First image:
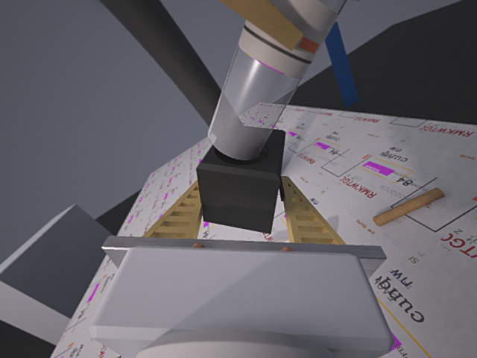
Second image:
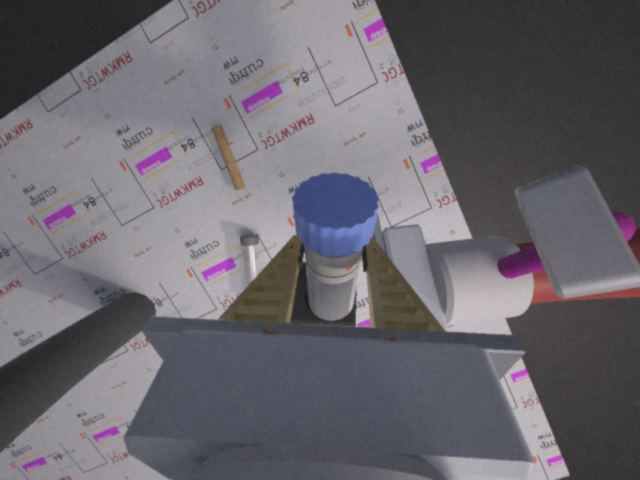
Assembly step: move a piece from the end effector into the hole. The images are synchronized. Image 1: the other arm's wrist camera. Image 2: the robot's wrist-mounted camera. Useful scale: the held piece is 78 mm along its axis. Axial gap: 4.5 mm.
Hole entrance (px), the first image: (242, 149)
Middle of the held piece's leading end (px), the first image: (233, 143)
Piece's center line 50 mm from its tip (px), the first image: (287, 24)
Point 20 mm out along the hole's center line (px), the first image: (242, 110)
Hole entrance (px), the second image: (327, 295)
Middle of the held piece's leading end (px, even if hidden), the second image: (331, 300)
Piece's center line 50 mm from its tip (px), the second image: (333, 245)
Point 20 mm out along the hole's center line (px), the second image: (326, 289)
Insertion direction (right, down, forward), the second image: [0.02, 0.34, 0.94]
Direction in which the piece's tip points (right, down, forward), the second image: [0.00, 0.66, 0.75]
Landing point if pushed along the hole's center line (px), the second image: (330, 301)
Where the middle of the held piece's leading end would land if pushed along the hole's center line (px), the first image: (233, 151)

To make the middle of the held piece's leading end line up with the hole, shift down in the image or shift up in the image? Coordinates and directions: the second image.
Up

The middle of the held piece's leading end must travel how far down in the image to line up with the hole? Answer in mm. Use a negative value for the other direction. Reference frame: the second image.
-4

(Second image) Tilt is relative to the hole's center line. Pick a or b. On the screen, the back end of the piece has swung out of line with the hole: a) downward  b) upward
b

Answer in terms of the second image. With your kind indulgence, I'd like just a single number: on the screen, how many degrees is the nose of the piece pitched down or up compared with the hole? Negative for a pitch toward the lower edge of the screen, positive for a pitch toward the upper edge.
-22°

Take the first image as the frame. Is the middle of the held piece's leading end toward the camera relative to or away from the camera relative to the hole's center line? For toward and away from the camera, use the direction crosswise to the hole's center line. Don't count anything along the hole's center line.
Toward
